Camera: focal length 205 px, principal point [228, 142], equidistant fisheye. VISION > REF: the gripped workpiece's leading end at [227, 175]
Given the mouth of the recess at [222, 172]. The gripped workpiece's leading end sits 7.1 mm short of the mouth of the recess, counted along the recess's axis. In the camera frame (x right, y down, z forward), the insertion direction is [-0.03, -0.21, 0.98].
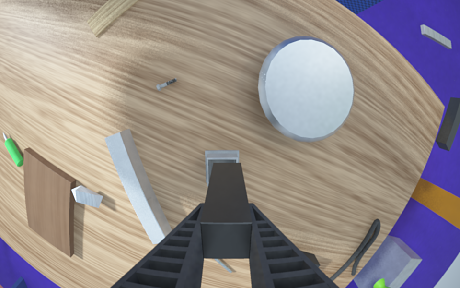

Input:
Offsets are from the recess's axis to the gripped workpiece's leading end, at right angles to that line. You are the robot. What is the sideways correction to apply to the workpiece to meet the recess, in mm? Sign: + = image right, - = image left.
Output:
-3.6 mm
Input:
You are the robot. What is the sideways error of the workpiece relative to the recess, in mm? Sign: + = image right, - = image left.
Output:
+3.6 mm
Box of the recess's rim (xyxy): [208, 159, 236, 185]
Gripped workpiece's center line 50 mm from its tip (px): [226, 211]
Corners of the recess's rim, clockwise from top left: [208, 159], [236, 159], [235, 185], [208, 185]
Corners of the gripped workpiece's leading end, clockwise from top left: [213, 162], [240, 162], [240, 187], [213, 187]
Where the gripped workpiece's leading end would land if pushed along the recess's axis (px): [226, 171]
